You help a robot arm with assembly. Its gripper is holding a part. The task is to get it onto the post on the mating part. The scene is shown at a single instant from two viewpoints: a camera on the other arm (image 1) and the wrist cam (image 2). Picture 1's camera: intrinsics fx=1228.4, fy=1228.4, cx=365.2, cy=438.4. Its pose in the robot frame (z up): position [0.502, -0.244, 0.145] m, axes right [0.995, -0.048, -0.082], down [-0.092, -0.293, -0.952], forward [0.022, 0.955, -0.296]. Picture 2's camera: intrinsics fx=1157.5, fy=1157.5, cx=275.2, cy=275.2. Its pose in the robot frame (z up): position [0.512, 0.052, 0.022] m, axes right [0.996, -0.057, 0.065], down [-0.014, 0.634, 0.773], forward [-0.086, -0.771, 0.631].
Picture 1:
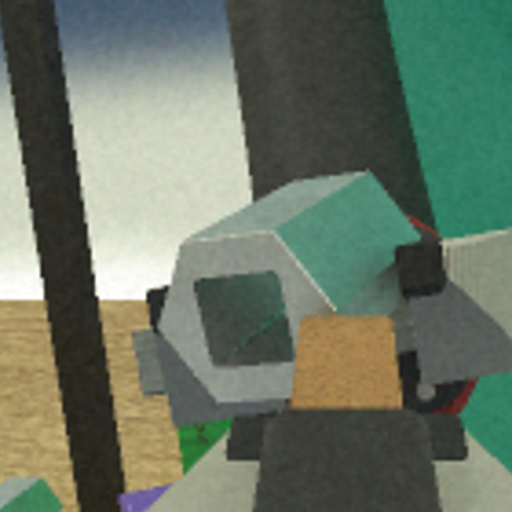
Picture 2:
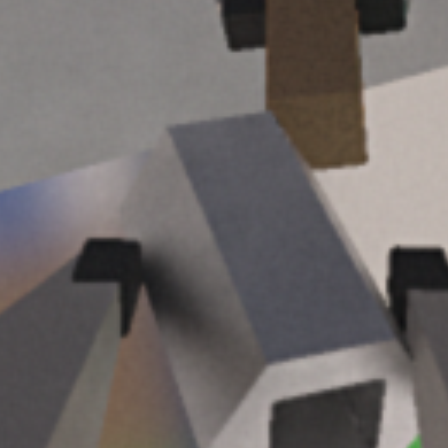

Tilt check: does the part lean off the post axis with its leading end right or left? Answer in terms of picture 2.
Left

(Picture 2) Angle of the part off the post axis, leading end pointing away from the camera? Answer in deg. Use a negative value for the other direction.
+3

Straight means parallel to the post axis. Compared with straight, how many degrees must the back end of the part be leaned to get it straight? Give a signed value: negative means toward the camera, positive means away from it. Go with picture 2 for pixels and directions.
+3°

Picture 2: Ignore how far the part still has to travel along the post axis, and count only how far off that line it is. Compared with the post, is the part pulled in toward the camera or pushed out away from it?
Pushed out

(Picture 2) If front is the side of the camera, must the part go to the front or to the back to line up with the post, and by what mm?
To the front, 7 mm.

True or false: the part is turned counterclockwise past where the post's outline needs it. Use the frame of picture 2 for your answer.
False

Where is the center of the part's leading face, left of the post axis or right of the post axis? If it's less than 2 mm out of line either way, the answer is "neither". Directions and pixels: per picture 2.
Left

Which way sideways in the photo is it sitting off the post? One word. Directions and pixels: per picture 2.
left
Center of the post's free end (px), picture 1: (346, 361)
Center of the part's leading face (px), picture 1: (244, 320)
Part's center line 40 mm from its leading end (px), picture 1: (336, 252)
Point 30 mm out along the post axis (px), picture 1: (345, 298)
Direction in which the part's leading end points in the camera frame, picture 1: [-0.30, 0.37, -0.88]
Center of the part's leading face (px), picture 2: (218, 191)
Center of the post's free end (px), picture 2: (317, 134)
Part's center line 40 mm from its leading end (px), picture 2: (314, 403)
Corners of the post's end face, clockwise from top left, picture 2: (263, 101), (360, 90), (368, 165), (277, 174)
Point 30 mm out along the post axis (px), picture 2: (321, 295)
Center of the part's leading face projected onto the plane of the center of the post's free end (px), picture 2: (219, 170)
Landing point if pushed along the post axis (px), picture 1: (242, 330)

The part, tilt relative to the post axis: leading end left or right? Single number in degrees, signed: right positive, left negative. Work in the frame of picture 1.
-18
